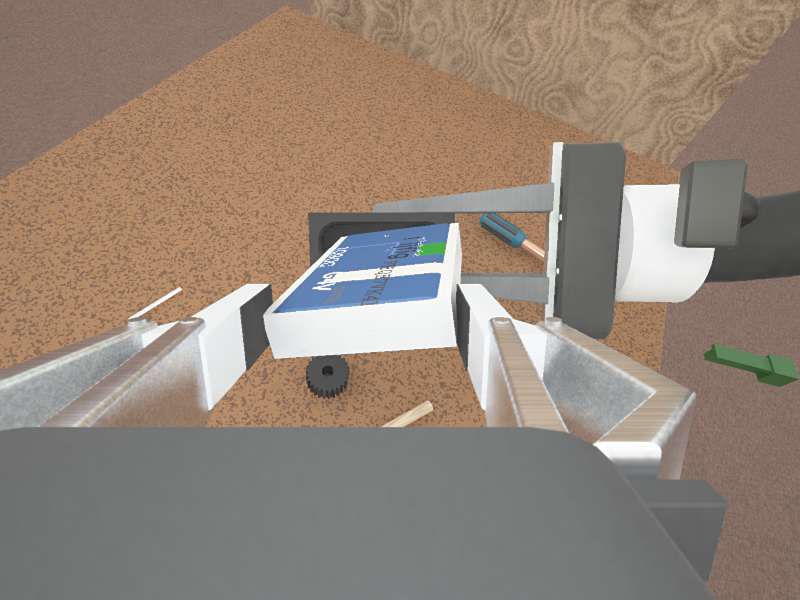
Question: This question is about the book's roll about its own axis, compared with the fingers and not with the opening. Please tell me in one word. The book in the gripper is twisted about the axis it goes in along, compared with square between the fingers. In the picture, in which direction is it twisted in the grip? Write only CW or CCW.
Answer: CCW
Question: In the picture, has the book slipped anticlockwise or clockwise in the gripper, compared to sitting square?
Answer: anticlockwise
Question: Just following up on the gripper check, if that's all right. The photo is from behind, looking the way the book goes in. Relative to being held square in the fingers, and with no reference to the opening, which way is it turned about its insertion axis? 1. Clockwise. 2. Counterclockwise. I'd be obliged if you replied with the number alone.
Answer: 2
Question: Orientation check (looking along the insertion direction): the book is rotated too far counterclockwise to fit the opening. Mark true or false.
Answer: True
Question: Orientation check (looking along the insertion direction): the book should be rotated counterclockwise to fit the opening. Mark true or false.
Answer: False
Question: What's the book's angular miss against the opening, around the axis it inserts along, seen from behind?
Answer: 8.3 degrees counterclockwise
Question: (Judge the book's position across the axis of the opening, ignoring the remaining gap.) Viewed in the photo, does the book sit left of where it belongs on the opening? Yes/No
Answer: No
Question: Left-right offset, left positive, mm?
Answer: -11 mm
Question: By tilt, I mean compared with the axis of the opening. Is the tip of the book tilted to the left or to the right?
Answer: The tip is tilted to the right.
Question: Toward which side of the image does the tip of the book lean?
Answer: Right
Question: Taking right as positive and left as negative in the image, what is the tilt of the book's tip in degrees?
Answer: 10.6°
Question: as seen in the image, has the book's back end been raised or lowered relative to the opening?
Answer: it's been lowered.
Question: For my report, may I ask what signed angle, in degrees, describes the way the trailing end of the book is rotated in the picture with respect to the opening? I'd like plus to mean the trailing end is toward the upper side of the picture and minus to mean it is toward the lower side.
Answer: -14.3°
